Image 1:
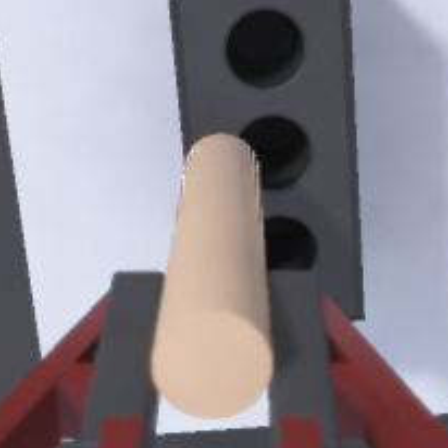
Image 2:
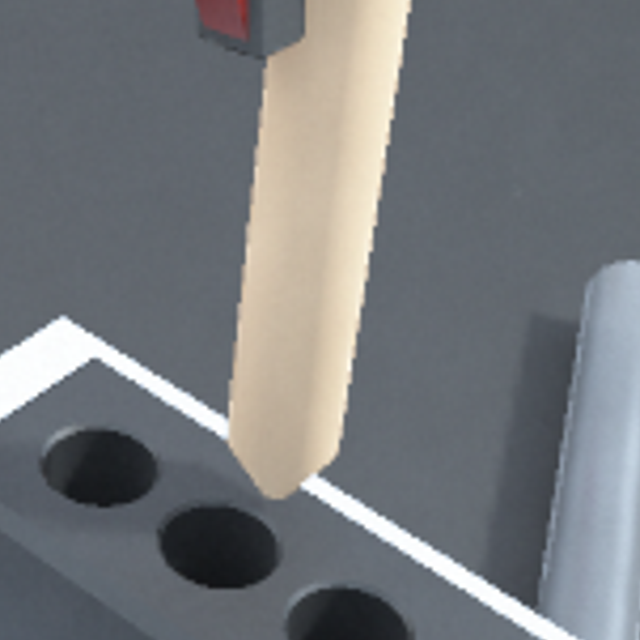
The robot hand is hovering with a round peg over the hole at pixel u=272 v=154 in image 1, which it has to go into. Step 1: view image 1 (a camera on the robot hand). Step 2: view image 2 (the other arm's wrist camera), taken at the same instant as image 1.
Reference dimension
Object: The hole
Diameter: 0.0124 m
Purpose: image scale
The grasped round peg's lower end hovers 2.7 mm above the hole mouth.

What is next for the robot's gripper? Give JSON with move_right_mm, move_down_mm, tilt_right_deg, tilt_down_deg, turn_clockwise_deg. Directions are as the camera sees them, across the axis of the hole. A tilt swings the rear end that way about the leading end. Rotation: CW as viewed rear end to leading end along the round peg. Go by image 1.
{"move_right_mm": 8.2, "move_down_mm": -0.2, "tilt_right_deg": 0, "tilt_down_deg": -2, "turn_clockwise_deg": 0}
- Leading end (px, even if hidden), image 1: (221, 159)
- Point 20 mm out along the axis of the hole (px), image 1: (276, 184)
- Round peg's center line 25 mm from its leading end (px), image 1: (219, 204)
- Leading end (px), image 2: (275, 488)
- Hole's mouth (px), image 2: (220, 542)
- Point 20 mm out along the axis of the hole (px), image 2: (242, 397)
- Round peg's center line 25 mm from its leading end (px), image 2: (301, 296)
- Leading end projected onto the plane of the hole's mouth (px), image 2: (272, 506)
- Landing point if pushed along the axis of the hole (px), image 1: (222, 155)
